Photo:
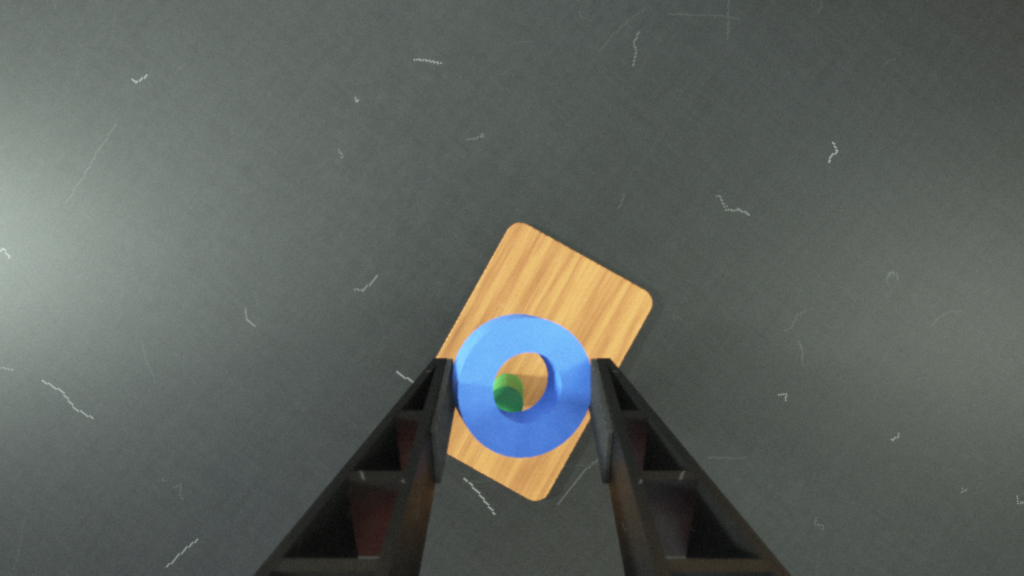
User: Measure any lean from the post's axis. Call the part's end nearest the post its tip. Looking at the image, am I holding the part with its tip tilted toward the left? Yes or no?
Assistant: Yes
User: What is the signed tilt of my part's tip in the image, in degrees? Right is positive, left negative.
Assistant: -16.4°
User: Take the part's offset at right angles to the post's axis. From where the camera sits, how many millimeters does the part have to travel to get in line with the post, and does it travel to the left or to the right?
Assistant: 3.6 mm, to the left
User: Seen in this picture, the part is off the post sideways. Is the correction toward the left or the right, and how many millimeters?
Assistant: Toward the left, 3.6 mm
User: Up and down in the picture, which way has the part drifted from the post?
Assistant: Up
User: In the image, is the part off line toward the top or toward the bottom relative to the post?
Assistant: Toward the top
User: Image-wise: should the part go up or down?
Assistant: Down
